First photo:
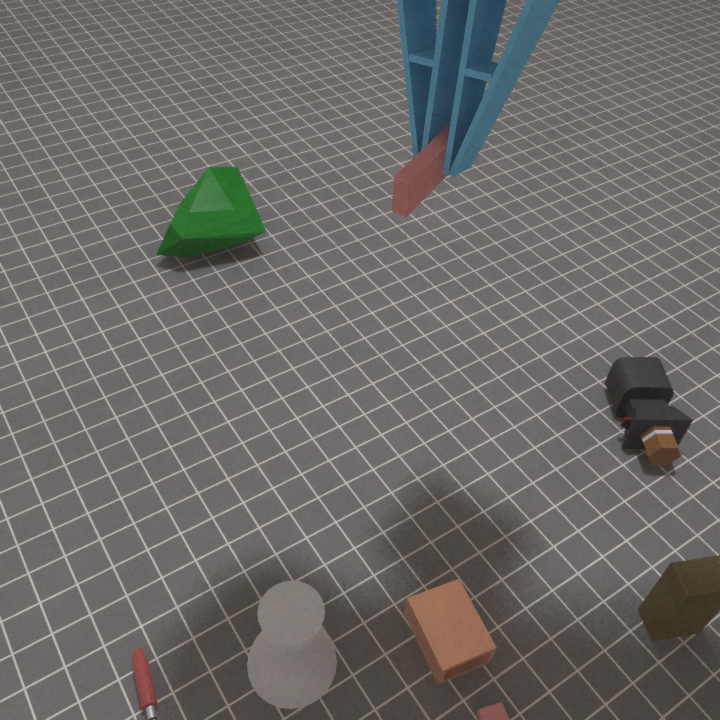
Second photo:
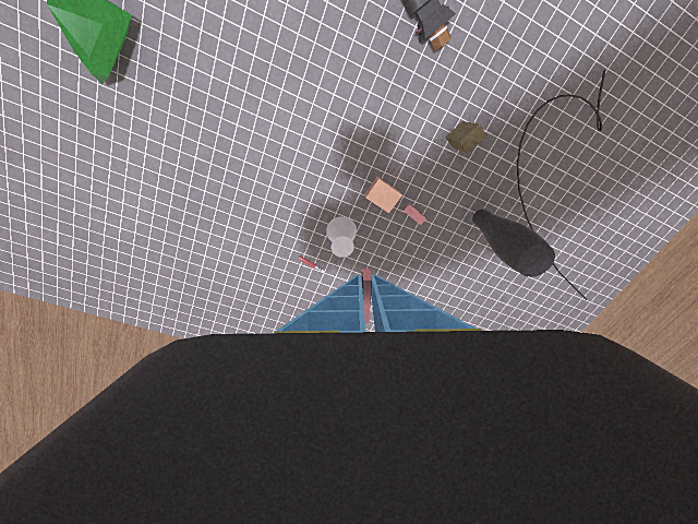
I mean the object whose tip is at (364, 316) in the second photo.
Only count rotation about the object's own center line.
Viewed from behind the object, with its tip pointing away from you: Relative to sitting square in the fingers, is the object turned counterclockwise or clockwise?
counterclockwise
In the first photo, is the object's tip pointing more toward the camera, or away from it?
toward
